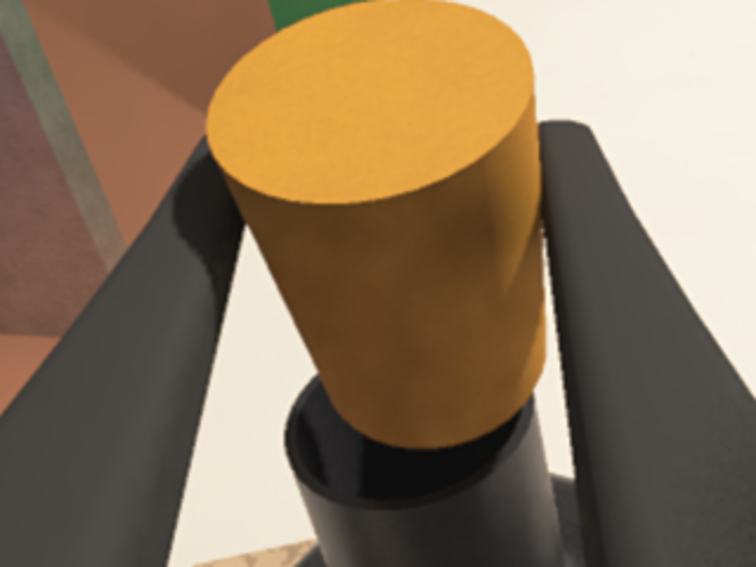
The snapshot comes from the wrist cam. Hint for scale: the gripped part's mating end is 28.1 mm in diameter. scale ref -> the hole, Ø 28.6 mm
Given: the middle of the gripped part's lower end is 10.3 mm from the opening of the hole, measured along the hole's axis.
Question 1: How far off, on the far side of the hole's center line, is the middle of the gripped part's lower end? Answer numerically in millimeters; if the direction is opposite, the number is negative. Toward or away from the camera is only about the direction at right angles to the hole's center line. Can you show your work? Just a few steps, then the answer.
Bottom at (434, 350), hole at (407, 409)
Gap along the axis ≈ 10.3 mm
Pushed straight in, it lands at (450, 415)
Its miss has a component of 17.1 px toward the camera
Scale that way ≈ 5.6 px/mm
Offset = 17.1 / 5.6 = 3.1 mm
=> -3.1
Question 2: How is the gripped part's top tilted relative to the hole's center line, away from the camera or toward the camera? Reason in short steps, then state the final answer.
If it were straight, the gripped part would be seen about 51° from end-on
It's seen about 40° from end-on
Its top leans 51 - 40 = 11° toward the camera, so its bottom points away from the camera
=> toward
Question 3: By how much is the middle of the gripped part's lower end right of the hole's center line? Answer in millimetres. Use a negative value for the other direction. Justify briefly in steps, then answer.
Bottom at (434, 350), hole at (407, 409)
Gap along the axis ≈ 10.3 mm
Pushed straight in, it lands at (450, 415)
Its miss has a component of 39.5 px right
Scale that way ≈ 8.2 px/mm
Offset = 39.5 / 8.2 = 4.8 mm
=> 4.8
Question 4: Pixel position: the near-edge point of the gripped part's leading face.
(460, 442)
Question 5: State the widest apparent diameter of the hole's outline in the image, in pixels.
232 px
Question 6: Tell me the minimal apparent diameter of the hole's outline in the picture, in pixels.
157 px
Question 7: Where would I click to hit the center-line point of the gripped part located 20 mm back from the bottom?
(403, 228)
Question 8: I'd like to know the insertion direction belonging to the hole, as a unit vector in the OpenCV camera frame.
[0.19, 0.83, 0.52]
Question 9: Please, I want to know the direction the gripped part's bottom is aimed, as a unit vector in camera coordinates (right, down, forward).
[0.16, 0.71, 0.68]
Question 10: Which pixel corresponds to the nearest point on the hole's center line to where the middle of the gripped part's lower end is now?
(390, 345)
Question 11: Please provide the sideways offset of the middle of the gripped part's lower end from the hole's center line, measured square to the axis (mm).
5.7 mm
